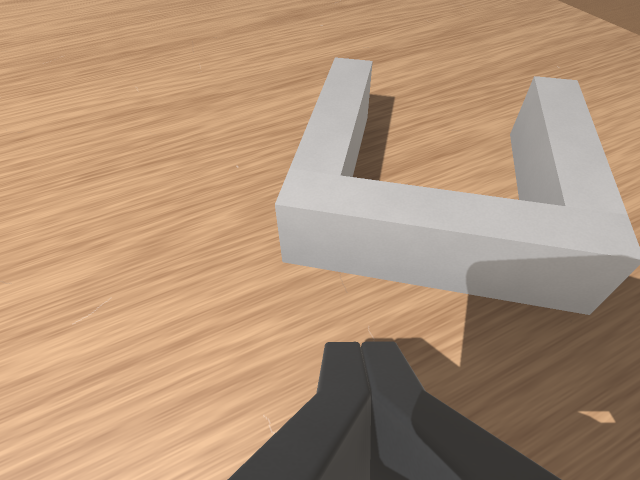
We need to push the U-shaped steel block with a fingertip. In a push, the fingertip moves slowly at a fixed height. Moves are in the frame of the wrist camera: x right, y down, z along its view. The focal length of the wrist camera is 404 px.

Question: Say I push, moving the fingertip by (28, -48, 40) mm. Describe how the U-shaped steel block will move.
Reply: It slides along with almost no turn.
